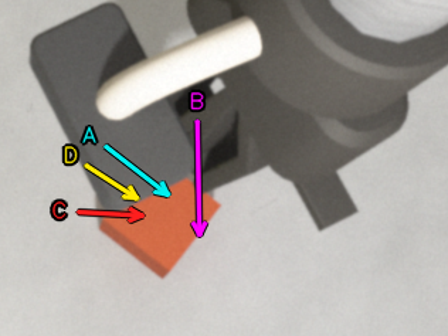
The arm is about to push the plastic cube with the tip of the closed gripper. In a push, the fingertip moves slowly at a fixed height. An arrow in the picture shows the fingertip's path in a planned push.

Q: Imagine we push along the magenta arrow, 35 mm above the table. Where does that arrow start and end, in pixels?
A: From (197, 121) to (199, 234)

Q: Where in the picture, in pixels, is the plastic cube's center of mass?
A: (158, 217)

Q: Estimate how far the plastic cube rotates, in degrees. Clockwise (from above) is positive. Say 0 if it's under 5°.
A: 39
